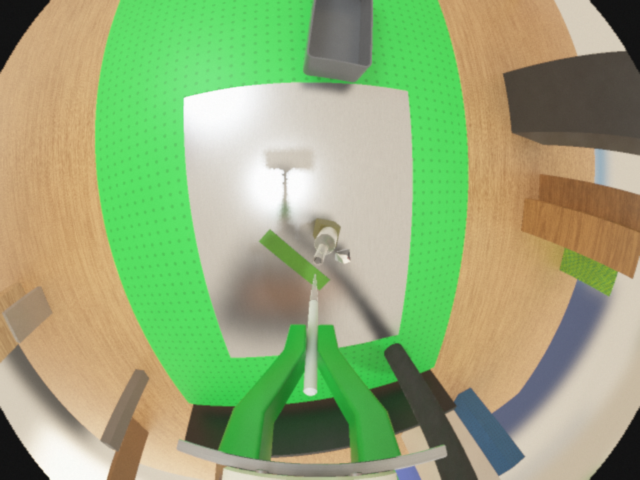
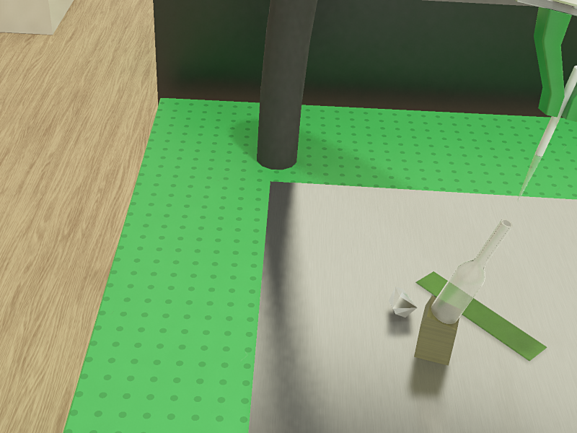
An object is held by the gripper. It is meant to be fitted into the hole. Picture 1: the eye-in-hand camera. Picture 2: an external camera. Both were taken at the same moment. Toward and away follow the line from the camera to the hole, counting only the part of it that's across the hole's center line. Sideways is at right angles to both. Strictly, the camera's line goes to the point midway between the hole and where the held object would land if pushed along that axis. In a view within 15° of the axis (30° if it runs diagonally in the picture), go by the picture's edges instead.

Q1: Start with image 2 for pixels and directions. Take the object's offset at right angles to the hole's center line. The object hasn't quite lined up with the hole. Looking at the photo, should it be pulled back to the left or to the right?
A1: It should be pulled back to the right.
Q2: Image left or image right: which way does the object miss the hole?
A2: Image left
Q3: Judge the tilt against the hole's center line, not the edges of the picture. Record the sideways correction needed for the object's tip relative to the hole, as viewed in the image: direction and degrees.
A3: Left, 9°
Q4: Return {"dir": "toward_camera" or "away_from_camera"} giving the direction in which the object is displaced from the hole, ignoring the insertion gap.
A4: {"dir": "away_from_camera"}
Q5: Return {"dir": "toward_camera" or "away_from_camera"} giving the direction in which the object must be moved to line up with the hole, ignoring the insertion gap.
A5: {"dir": "toward_camera"}
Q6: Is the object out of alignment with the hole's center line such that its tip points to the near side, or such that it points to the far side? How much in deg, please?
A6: near side, 2°
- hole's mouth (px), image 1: (317, 260)
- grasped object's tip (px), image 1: (315, 274)
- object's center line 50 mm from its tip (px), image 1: (313, 308)
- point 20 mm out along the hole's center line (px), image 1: (314, 267)
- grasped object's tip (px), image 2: (517, 201)
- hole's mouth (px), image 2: (506, 223)
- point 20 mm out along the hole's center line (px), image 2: (519, 204)
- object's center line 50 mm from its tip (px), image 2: (542, 146)
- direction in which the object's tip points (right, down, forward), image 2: [-0.21, 0.80, 0.56]
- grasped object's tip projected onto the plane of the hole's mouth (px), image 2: (505, 217)
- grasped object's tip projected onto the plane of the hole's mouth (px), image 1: (317, 267)
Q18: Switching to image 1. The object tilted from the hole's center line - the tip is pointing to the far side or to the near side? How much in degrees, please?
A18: near side, 2°
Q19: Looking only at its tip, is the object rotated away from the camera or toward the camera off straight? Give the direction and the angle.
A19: Toward the camera, 2°
